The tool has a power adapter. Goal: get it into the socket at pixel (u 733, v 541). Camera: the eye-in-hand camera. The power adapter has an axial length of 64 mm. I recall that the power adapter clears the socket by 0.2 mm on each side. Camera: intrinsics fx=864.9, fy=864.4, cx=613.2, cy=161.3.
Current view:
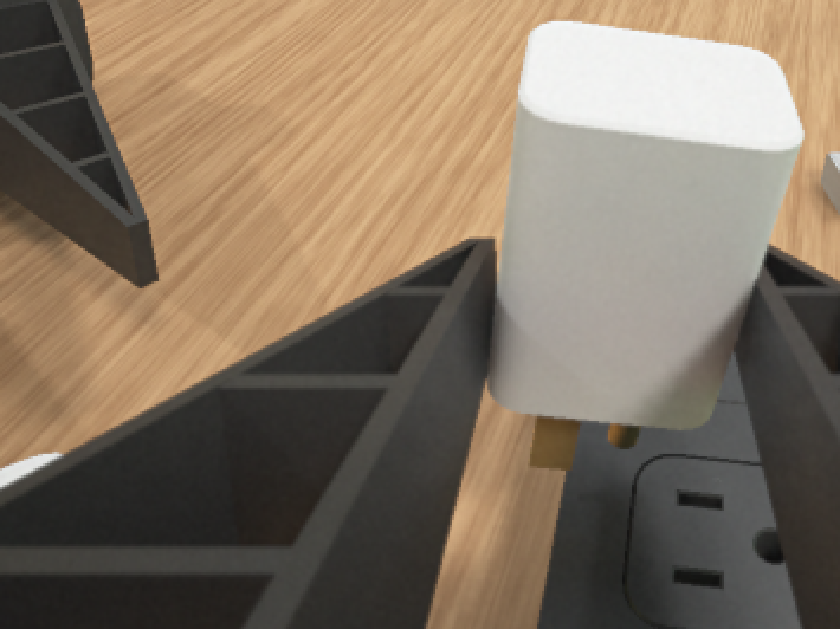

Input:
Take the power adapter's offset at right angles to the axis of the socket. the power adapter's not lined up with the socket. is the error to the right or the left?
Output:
to the left
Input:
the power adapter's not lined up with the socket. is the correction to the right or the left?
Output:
to the right
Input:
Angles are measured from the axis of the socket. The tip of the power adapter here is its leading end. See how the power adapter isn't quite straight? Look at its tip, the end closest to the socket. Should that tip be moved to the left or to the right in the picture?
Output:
Right
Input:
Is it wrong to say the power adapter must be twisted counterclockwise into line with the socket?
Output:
Yes
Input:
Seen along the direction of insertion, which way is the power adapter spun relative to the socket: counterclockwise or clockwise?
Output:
It's spun counterclockwise.
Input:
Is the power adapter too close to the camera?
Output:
No.
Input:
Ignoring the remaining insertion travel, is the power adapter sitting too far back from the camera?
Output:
Yes.
